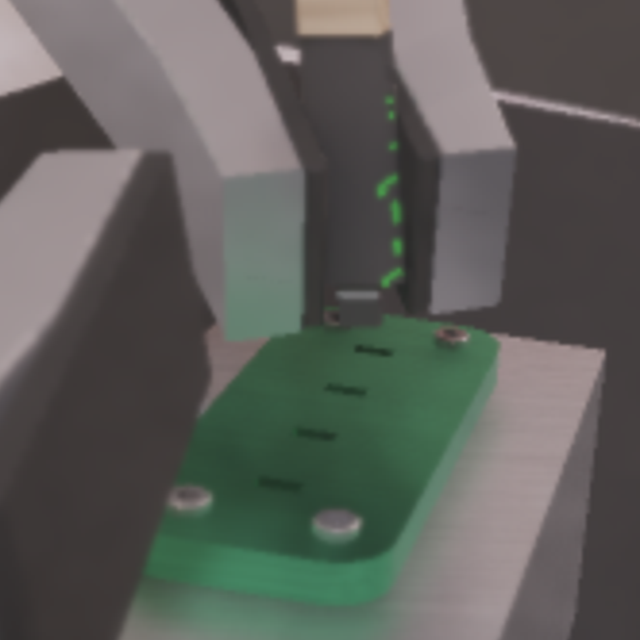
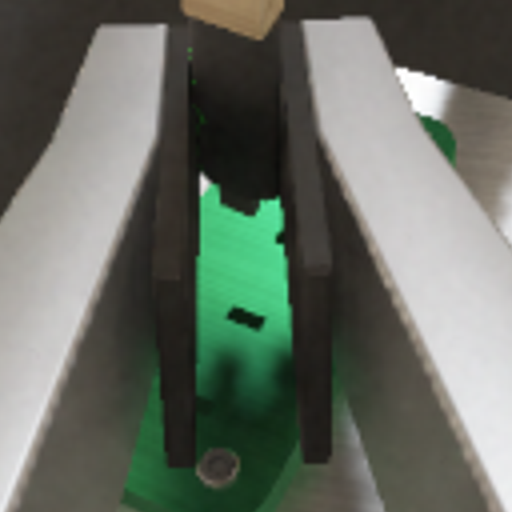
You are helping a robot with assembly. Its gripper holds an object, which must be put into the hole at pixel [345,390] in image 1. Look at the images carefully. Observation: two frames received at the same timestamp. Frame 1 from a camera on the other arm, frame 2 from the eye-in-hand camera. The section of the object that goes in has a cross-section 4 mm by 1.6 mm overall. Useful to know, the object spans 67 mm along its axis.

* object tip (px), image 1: (361, 324)
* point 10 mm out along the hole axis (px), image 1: (351, 300)
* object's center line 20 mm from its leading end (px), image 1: (350, 125)
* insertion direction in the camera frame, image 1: [-0.11, 0.94, 0.34]
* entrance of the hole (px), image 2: (246, 318)
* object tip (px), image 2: (240, 206)
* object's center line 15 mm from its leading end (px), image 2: (237, 113)
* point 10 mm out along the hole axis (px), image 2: (234, 261)
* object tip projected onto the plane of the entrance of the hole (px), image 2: (251, 265)
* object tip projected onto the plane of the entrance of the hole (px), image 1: (355, 419)
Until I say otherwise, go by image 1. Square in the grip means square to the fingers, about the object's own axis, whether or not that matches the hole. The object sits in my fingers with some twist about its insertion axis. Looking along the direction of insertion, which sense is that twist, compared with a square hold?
Clockwise
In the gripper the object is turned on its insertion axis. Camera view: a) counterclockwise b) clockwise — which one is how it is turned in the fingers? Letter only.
b
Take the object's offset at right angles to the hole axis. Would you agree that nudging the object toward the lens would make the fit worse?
Yes
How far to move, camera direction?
7 mm away from the camera.
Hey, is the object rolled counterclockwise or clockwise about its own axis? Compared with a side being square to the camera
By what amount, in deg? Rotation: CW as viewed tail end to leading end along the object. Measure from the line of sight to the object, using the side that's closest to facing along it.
Hard to tell from this view: somewhere between 41° clockwise and 3° counterclockwise. I'd look again from closer, or from another side.
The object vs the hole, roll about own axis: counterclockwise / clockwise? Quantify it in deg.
Unclear from this view: somewhere between 13° clockwise and 17° counterclockwise. A closer look or another angle would help.
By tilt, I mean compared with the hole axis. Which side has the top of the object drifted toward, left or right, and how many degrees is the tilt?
Left, 7°
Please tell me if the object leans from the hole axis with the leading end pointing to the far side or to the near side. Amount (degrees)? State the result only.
2° to the near side
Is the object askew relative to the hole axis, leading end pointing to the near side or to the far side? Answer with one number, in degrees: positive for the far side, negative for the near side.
-2
